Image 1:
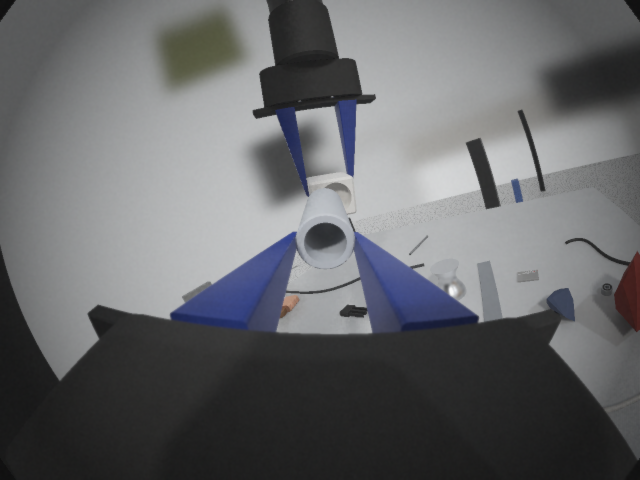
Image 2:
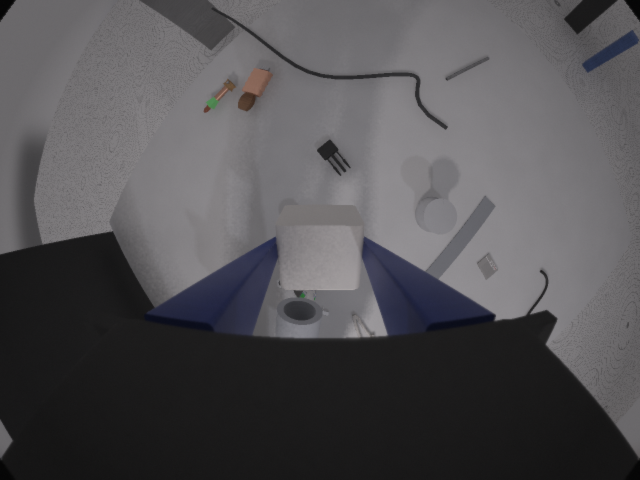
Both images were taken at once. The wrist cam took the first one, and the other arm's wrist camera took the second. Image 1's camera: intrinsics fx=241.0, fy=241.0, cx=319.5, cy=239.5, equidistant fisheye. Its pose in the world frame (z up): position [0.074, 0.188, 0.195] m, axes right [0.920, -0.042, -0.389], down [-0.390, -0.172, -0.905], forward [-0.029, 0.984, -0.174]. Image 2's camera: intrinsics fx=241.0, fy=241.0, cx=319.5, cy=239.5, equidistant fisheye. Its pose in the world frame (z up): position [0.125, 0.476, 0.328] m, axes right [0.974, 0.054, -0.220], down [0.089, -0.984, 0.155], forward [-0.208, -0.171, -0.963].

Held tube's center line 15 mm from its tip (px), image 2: (297, 326)
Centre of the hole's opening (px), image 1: (336, 198)

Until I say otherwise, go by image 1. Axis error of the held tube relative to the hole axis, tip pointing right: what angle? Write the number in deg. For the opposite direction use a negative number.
+8

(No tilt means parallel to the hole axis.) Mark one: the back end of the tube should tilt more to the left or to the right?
right

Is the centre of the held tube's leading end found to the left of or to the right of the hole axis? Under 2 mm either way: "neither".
Left
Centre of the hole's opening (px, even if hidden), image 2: (323, 274)
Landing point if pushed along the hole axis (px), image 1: (320, 198)
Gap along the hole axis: 27.8 mm

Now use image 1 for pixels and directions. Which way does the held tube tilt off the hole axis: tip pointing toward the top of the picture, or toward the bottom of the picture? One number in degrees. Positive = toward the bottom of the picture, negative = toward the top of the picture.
+2

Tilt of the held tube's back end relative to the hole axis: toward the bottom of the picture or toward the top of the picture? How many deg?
2 degrees up
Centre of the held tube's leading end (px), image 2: (299, 310)
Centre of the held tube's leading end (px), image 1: (324, 205)
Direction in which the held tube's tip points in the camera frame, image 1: [0.01, -0.35, 0.94]
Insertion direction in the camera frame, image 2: [0.00, -0.92, -0.39]
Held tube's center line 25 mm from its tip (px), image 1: (324, 212)
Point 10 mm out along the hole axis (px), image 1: (338, 200)
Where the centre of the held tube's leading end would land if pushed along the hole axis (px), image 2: (297, 276)
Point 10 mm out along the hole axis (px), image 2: (323, 287)
